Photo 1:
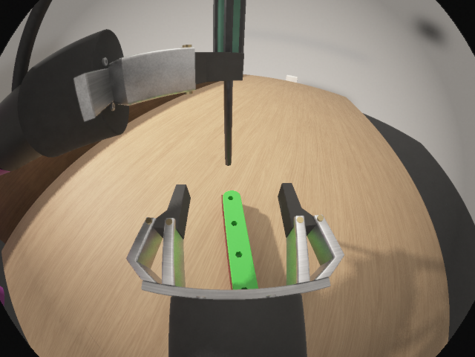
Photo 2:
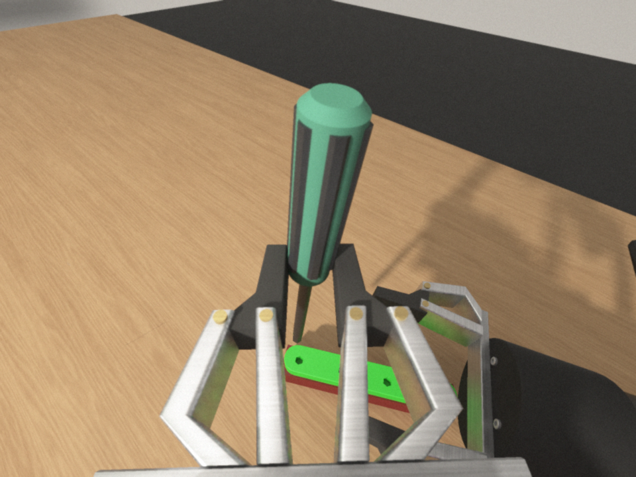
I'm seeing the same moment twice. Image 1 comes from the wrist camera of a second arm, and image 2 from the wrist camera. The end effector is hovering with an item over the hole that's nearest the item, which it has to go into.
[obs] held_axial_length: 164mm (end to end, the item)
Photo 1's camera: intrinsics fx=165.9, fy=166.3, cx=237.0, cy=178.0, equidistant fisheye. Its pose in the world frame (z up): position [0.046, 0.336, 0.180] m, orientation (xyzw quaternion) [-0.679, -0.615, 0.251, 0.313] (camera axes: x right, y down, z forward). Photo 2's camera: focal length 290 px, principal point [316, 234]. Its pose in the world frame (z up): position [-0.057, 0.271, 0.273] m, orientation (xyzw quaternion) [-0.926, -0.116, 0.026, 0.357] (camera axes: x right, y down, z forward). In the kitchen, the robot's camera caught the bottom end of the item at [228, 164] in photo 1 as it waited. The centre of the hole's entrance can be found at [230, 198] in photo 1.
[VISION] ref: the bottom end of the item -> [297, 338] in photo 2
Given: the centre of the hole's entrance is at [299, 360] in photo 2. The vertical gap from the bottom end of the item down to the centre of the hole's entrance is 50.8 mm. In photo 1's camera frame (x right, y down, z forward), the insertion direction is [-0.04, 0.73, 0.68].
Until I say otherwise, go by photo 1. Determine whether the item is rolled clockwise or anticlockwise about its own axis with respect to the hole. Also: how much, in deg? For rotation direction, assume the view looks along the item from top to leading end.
Hard to tell from this view: somewhere between 7° clockwise and 23° anticlockwise. A closer look or another angle would help.
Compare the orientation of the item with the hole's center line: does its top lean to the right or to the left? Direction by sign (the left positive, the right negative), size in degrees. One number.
1
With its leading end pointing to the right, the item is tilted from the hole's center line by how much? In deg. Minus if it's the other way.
1
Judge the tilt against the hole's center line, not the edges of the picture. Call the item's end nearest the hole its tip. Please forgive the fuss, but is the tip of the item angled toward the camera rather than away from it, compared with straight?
No
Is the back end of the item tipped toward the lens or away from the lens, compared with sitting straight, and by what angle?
Toward the lens, 5°
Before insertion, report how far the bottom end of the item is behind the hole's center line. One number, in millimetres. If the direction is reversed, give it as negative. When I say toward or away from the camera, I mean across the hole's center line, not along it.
0
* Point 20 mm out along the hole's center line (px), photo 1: [230, 186]
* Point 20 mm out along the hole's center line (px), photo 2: [299, 351]
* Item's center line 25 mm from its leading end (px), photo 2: [299, 324]
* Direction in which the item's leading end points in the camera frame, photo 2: [-0.11, 0.63, 0.77]
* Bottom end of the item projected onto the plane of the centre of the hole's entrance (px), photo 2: [298, 364]
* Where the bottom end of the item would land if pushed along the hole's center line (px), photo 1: [228, 198]
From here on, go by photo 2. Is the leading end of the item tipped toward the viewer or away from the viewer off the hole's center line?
Away
